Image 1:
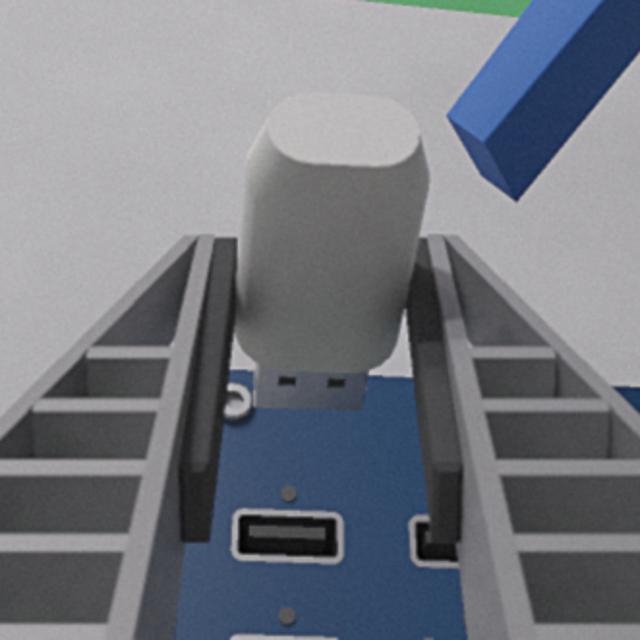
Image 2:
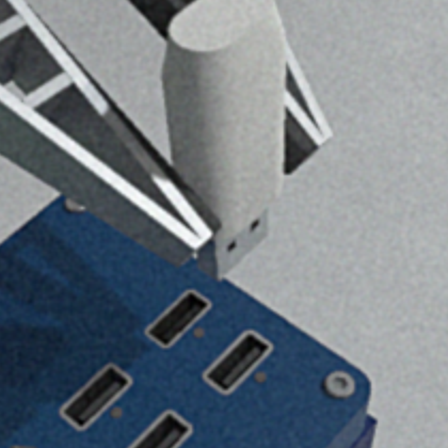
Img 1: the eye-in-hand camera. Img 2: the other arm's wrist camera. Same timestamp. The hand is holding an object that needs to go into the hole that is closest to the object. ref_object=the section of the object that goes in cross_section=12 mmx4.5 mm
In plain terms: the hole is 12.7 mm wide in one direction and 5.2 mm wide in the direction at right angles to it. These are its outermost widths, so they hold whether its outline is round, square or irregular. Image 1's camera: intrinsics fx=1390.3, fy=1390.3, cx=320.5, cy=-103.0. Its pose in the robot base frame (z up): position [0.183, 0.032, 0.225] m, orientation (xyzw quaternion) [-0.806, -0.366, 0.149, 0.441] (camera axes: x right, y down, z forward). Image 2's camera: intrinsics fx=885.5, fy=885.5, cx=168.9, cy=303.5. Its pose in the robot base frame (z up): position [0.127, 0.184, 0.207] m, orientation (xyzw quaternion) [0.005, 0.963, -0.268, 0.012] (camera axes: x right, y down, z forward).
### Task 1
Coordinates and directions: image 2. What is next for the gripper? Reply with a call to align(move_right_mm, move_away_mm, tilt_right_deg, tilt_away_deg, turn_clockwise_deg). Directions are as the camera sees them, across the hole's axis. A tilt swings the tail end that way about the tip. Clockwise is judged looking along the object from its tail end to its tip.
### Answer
align(0.0, -0.1, 0, 0, 0)
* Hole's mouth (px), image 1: (287, 536)
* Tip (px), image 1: (307, 391)
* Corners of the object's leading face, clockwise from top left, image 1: (254, 371), (361, 375), (362, 412), (253, 408)
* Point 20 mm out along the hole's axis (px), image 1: (299, 454)
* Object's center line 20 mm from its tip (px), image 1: (322, 285)
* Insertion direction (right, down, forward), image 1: [-0.08, 0.77, 0.63]
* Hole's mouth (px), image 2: (238, 361)
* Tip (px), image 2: (233, 251)
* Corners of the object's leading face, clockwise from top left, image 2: (196, 267), (246, 221), (268, 235), (218, 282)
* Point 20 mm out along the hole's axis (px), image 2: (235, 301)
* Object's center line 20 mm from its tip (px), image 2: (228, 161)
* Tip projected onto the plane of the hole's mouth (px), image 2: (238, 361)
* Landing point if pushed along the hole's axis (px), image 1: (287, 536)
